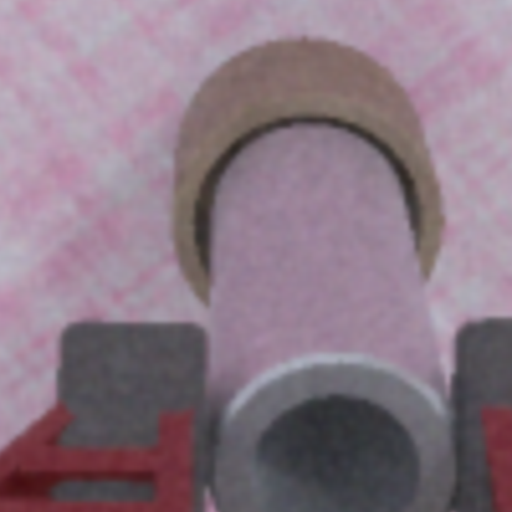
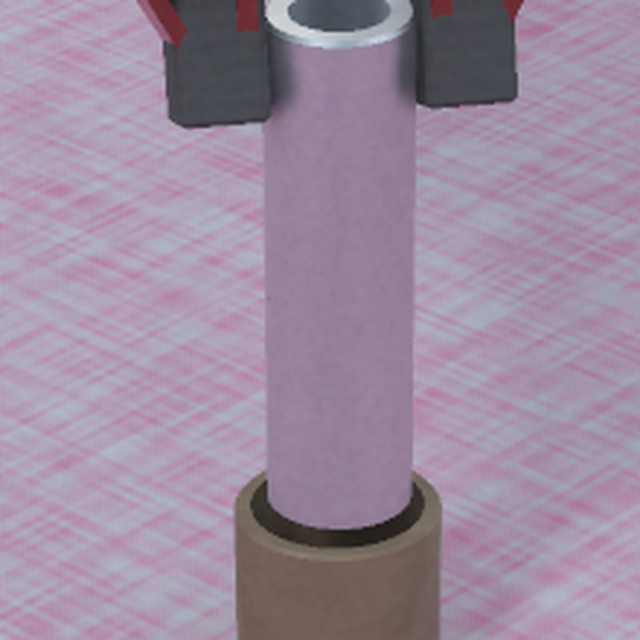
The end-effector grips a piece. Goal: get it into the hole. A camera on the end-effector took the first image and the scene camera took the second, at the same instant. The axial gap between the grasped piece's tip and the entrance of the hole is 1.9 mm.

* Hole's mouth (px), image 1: (308, 224)
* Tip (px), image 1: (309, 216)
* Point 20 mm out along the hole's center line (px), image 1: (318, 314)
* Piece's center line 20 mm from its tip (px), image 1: (318, 306)
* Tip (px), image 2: (339, 492)
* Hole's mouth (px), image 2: (337, 503)
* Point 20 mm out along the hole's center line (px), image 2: (336, 312)
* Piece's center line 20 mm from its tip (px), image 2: (339, 299)
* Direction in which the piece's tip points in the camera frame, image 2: [0.03, 0.82, 0.58]
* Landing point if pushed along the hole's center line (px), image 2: (339, 509)
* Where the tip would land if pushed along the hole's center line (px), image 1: (308, 208)
